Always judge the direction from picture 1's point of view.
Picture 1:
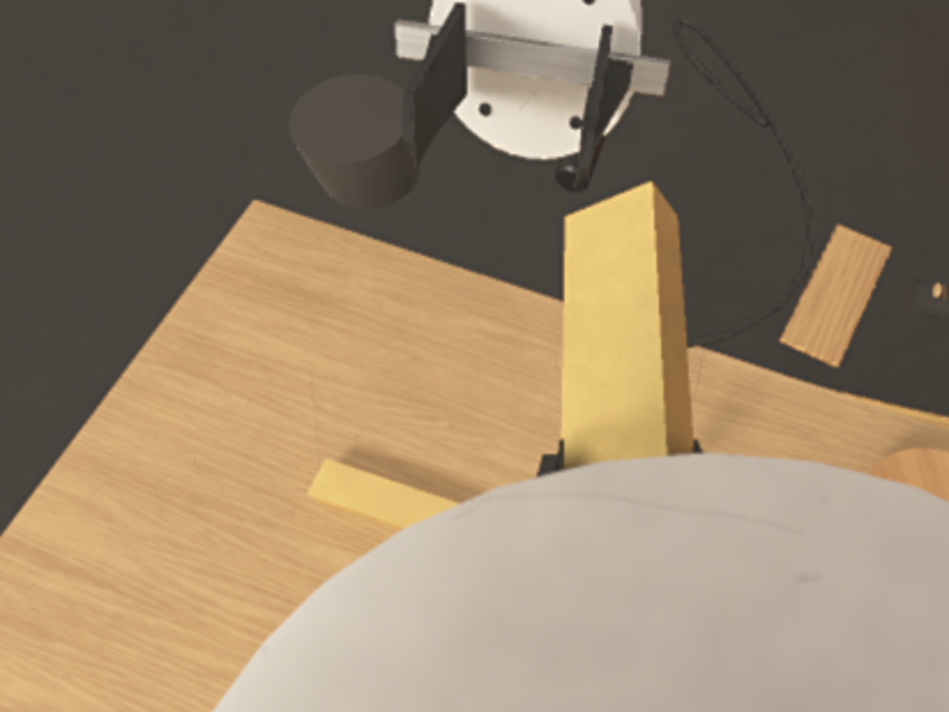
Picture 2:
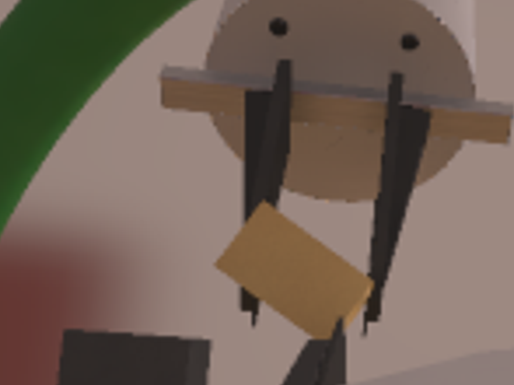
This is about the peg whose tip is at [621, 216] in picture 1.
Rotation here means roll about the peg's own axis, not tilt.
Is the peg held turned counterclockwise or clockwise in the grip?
counterclockwise
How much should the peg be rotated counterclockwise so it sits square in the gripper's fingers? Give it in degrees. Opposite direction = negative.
-31
